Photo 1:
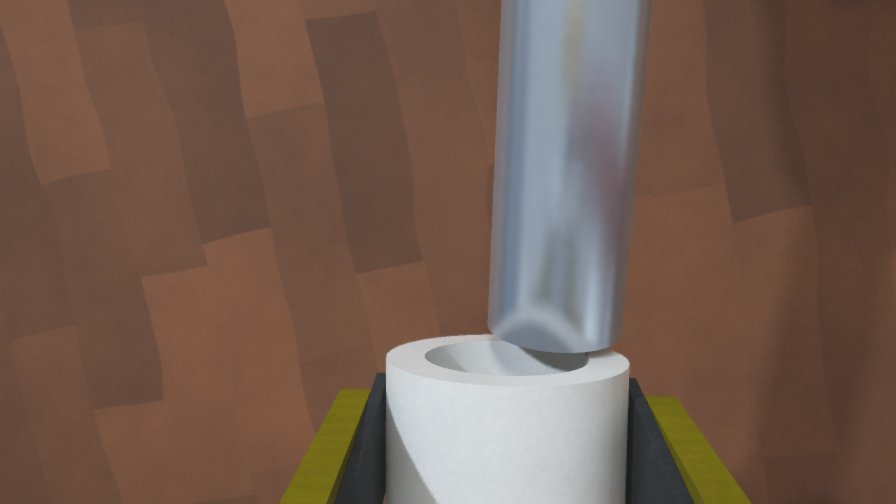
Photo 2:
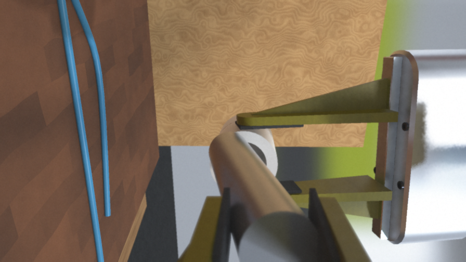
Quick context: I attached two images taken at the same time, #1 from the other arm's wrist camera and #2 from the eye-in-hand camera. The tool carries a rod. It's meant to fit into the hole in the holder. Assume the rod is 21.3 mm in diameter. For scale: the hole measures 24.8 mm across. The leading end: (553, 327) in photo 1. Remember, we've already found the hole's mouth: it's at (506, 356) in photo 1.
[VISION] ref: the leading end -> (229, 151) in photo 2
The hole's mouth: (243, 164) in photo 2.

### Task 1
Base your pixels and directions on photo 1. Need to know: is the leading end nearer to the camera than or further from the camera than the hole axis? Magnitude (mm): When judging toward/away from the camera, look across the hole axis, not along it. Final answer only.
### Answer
further, 8 mm

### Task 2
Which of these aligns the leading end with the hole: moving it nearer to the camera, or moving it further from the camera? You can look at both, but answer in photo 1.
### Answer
nearer

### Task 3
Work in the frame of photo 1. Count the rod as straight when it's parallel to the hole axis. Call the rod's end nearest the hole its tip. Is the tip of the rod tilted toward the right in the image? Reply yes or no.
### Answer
no

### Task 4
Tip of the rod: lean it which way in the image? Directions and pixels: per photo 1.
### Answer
Right

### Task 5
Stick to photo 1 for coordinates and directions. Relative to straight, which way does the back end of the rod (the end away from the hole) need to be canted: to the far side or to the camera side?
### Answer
Far side

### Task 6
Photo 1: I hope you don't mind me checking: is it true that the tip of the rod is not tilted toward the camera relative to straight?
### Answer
Yes
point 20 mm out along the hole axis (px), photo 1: (508, 224)
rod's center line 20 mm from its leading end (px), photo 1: (562, 204)
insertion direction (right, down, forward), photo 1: [-0.01, 1.00, 0.07]
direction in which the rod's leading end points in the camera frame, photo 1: [-0.03, 0.97, 0.26]
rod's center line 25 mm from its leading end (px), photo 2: (235, 164)
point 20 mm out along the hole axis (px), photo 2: (242, 176)
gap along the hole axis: 3 mm
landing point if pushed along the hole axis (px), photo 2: (229, 150)
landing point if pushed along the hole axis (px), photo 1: (553, 347)

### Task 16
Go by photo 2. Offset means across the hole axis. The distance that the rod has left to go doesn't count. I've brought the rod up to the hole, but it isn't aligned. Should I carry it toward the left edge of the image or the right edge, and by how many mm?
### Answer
The right edge, 9 mm

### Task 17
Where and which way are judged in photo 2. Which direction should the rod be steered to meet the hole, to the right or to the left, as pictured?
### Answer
It should be steered to the right.

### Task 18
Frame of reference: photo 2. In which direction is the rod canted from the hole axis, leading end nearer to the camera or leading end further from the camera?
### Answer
further
